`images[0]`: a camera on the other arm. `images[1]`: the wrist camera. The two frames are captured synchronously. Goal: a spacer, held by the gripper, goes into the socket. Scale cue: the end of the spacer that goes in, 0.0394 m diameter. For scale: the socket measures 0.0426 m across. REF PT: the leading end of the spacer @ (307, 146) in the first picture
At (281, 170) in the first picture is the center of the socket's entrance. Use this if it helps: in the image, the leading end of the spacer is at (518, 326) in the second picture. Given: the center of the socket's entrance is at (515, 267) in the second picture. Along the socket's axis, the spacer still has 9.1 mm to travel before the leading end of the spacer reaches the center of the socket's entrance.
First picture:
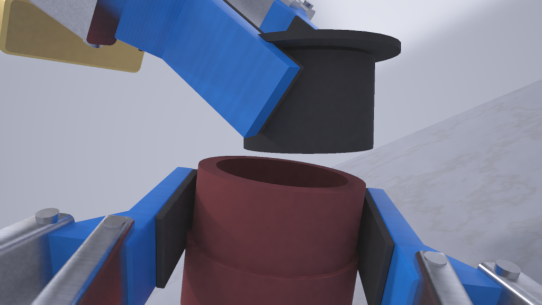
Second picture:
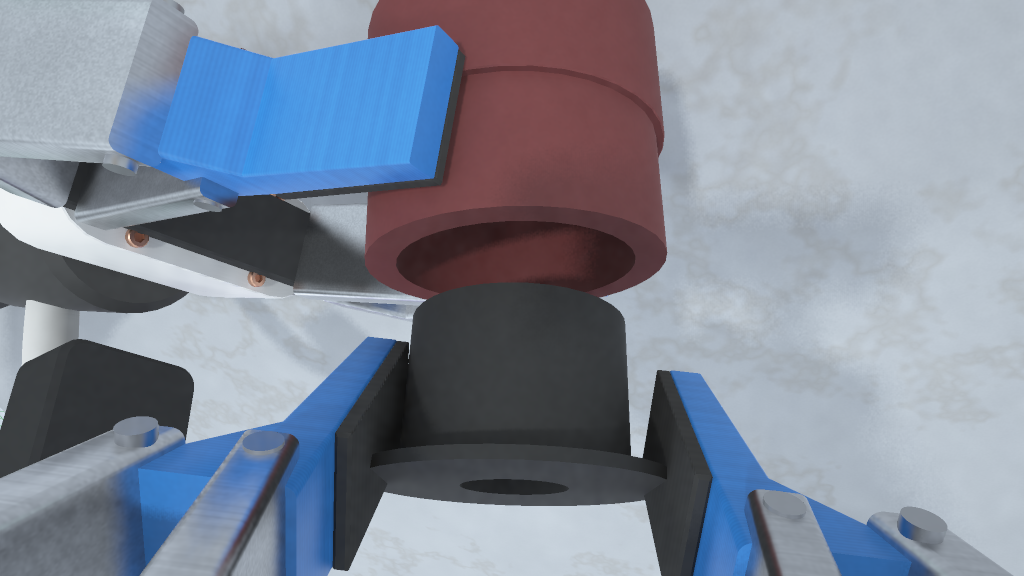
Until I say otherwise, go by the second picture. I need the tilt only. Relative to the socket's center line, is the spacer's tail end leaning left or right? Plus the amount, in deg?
left, 3°
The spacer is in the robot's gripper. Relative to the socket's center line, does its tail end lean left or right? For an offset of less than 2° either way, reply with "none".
left
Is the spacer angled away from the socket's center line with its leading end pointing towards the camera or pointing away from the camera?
away
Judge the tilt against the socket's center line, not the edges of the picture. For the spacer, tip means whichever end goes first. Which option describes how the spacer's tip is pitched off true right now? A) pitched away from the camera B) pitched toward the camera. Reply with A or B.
A
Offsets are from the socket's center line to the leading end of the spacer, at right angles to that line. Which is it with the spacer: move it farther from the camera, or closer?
Move it closer to the camera, 7.6 mm.
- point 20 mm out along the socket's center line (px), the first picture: (289, 108)
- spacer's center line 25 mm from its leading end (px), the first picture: (307, 64)
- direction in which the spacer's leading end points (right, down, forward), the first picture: [0.01, 0.99, 0.11]
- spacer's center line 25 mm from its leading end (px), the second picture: (514, 463)
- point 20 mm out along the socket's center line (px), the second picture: (518, 378)
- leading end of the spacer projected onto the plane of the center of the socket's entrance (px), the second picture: (517, 280)
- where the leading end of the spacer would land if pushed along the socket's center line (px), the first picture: (303, 175)
